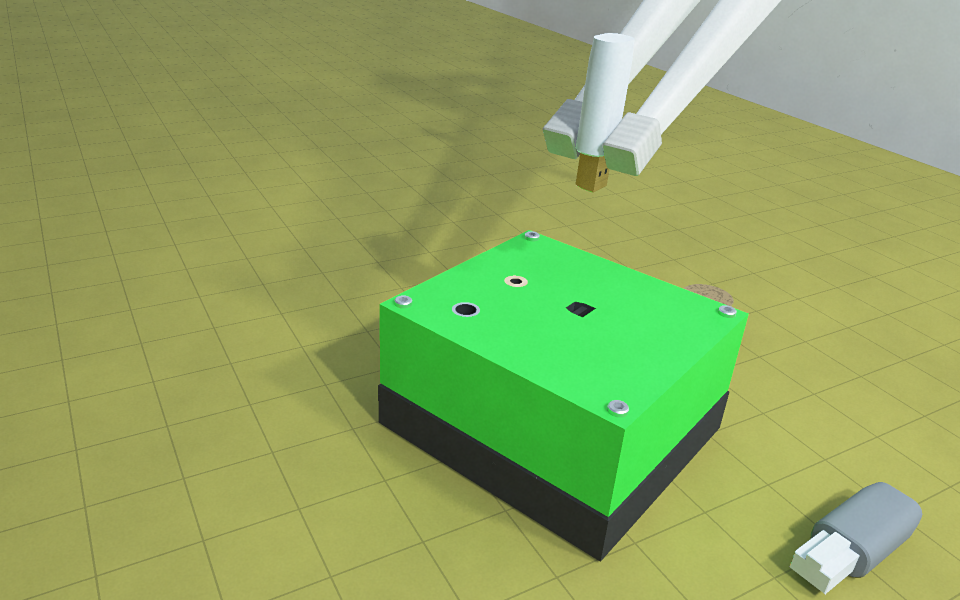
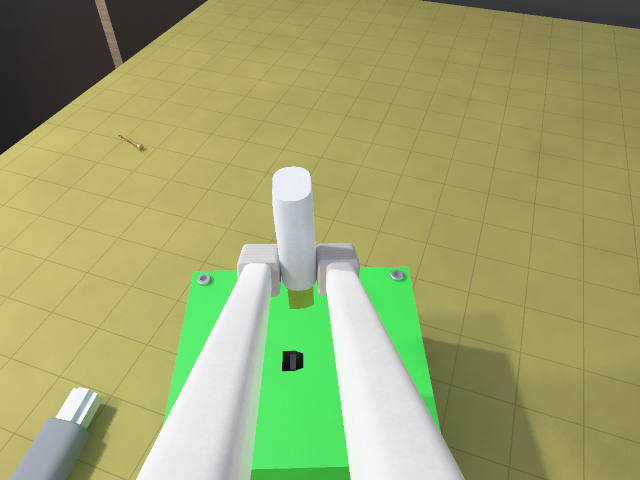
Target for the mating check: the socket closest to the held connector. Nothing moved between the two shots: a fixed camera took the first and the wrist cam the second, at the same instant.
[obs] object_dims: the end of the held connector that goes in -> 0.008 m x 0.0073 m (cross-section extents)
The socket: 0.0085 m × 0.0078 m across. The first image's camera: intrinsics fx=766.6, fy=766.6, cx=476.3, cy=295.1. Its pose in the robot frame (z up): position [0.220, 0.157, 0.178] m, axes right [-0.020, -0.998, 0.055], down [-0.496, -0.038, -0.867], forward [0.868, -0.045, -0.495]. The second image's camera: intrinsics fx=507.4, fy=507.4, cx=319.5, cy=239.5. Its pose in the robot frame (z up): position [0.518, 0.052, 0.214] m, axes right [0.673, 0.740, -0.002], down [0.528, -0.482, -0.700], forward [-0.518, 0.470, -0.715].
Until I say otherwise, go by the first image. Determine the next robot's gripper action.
Move the held connector 2 mm right and 5 mm to the near side. Then guide it straight in.
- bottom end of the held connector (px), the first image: (589, 186)
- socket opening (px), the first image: (579, 308)
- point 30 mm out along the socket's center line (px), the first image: (591, 226)
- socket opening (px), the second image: (292, 360)
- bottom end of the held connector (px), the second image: (301, 298)
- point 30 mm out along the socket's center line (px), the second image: (289, 311)
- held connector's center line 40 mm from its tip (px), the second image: (292, 199)
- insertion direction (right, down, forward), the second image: [0.00, 0.70, 0.71]
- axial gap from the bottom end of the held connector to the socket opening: 41 mm
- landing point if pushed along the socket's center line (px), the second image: (304, 368)
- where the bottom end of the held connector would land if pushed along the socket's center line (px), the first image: (574, 300)
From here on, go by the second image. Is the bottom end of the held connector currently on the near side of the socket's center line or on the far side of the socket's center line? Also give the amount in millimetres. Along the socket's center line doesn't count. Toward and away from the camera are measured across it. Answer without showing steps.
near side, 4 mm
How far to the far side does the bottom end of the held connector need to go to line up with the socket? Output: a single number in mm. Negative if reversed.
4
